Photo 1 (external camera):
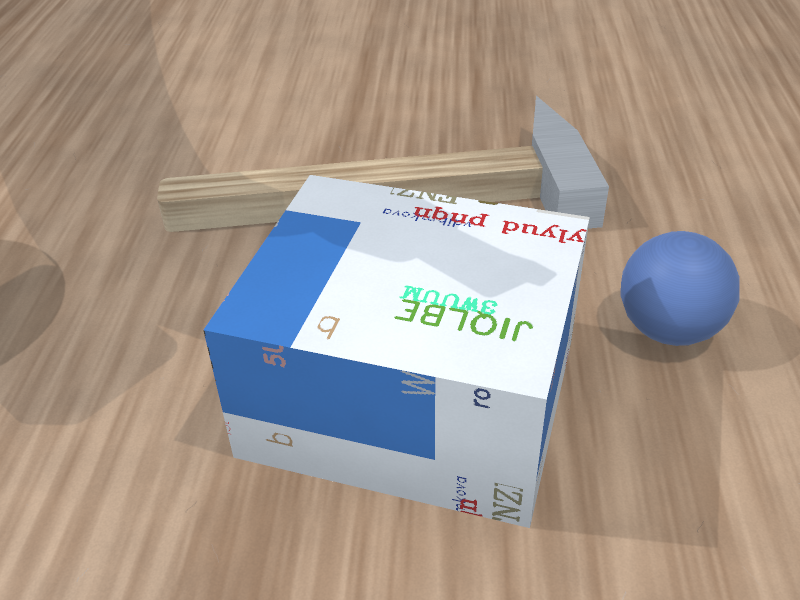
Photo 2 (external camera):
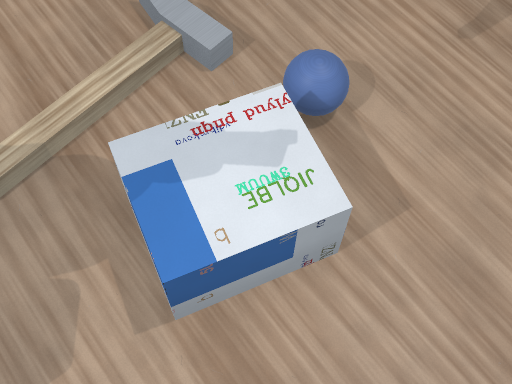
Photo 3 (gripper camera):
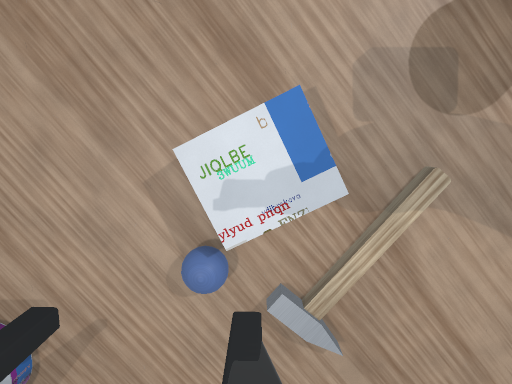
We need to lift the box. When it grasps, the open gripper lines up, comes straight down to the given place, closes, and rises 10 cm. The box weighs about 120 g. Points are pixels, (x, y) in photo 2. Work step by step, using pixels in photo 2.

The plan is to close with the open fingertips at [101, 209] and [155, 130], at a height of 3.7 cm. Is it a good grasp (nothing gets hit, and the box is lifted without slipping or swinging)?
Way in: clear.
The fingers overlap it by 2.1 cm from their tips.
They meet a corner or a slope.
That's too steep for friction to hold.
Answer: No.
